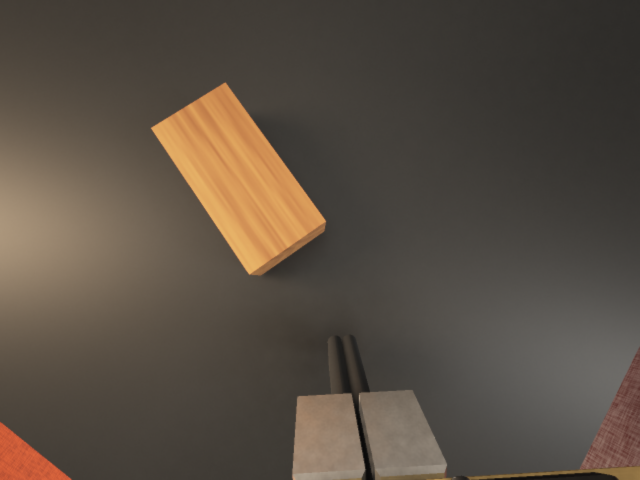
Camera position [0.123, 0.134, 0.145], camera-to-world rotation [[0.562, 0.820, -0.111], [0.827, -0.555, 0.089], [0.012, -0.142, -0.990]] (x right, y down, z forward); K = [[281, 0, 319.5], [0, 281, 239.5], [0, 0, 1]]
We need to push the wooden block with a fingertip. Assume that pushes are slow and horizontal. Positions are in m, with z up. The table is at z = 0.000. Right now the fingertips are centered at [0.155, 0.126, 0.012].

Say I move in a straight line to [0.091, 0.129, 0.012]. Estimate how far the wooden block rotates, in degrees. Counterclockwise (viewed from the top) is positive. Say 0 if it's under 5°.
0
